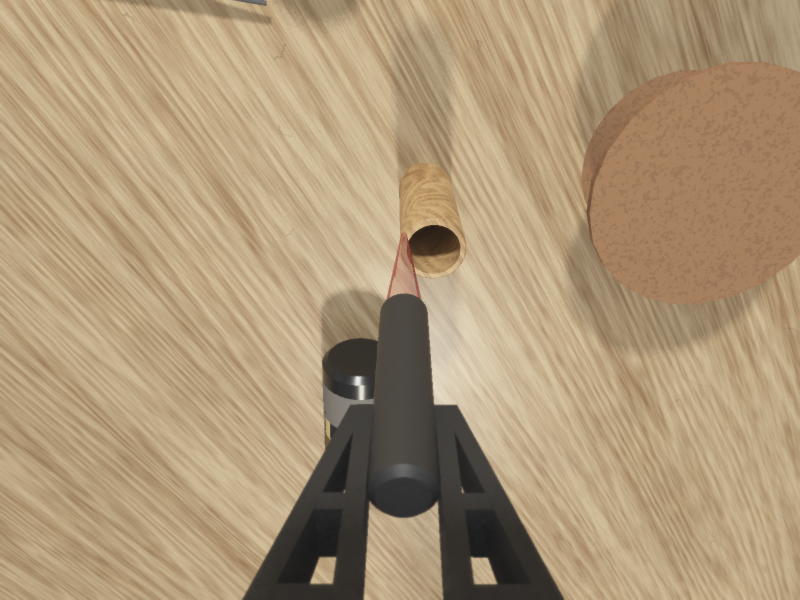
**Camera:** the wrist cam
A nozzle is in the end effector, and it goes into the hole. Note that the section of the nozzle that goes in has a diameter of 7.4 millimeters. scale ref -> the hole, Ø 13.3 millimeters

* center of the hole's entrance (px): x=433, y=249
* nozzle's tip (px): x=404, y=235
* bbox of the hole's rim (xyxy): [406, 225, 460, 273]
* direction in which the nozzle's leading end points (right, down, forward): [0.00, -0.47, 0.88]
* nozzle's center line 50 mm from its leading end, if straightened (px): x=408, y=358
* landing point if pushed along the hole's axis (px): x=403, y=233

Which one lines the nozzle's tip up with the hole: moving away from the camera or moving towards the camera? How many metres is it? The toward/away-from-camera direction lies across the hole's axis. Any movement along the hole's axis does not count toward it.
away, 0.0051 m

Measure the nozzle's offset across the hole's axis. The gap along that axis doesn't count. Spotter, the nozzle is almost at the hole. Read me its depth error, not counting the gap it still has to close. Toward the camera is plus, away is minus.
+5.1 mm

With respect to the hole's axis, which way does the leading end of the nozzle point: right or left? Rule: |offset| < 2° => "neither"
neither

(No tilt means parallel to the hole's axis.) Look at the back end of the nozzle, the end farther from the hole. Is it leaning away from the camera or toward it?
Toward it
